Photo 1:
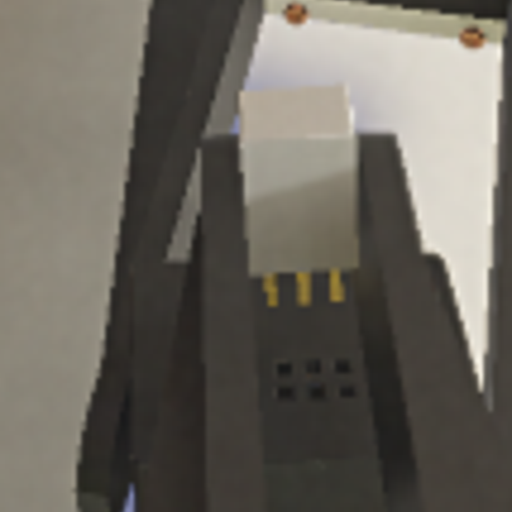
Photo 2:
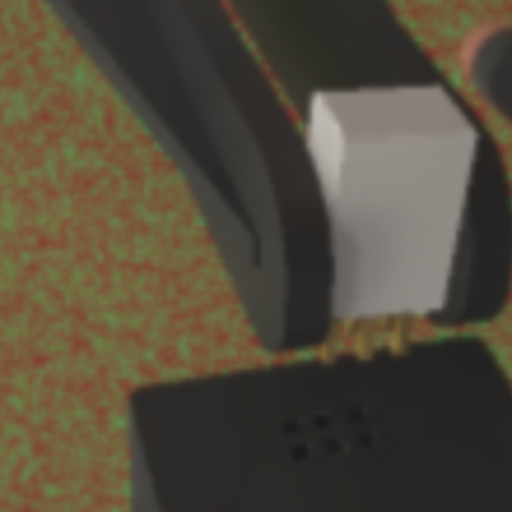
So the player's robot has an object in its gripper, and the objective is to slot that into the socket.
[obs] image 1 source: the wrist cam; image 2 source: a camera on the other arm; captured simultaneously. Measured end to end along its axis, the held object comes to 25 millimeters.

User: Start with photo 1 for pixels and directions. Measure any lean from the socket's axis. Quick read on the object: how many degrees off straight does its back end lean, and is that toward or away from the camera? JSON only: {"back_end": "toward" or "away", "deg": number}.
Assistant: {"back_end": "toward", "deg": 3.4}
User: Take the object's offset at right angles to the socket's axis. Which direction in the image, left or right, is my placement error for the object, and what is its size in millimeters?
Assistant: Left, 1 mm
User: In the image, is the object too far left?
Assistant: Yes
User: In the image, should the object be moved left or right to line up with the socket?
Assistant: Right
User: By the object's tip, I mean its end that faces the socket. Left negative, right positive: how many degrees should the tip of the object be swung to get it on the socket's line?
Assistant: -2.4°
